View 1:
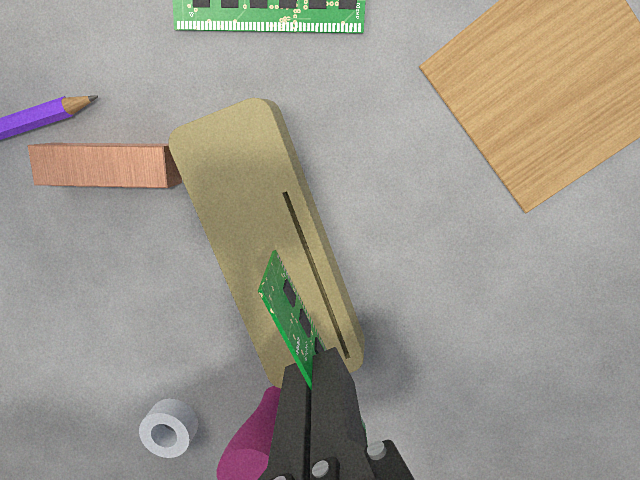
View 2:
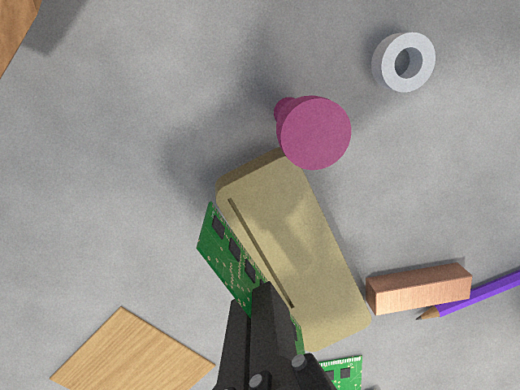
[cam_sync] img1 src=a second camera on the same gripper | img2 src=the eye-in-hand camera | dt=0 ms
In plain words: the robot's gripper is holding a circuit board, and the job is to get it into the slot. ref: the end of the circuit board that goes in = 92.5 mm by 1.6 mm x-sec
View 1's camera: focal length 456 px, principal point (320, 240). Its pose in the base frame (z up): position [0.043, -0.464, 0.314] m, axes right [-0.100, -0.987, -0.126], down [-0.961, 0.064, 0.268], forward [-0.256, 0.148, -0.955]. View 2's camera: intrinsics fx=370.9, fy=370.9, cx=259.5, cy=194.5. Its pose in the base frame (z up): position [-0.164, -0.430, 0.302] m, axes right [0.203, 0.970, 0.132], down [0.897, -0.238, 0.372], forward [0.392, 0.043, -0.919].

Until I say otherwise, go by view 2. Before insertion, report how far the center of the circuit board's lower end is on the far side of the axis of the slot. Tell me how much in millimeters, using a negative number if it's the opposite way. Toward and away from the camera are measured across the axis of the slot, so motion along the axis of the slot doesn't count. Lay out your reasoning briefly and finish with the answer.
View 2: leading end at (258, 269), slot at (263, 257)
View 1: leading end at (321, 342), slot at (317, 279)
Let g be the gap along the axis, d the offset away from view 2's camera, and s the offset to the right in view 2
s ≈ -4.6 mm
In view 2 it looks 5.4 mm out along the axis: 0.54 g + 0.84 d + 0.01 s = 5.4
In view 1 it looks 25.2 mm out along the axis: 0.37 g - 0.84 d + 0.4 s = 25.2
Solving: g = 35.7 mm, d = -16.5 mm
Answer: -16.5

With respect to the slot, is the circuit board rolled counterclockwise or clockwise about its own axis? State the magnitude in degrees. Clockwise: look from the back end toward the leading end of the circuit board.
Counterclockwise, 5 degrees

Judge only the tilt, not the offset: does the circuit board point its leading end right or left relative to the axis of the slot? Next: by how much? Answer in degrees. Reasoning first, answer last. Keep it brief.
Leading end at (258, 269)
10 mm back along its center line: (258, 280)
If it were straight, that would be at (260, 280)
The difference has a component of 2.3 px left
At about 1.97 px/mm, that's 2.3 / 1.97 = 1.2 mm
Its back end leans asin(1.2 / 10) = 7° that way, so its leading end points right
Answer: Right, 7 degrees
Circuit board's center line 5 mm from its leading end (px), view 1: (321, 347)
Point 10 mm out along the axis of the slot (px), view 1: (315, 286)
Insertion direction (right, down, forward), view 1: [0.13, -0.27, 0.96]
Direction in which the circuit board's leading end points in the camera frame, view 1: [0.01, -0.27, 0.96]
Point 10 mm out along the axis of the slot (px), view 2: (265, 266)
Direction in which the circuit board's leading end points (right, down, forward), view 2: [-0.02, -0.38, 0.92]
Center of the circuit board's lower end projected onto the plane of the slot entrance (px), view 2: (251, 237)
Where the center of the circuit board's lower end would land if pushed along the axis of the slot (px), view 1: (329, 308)
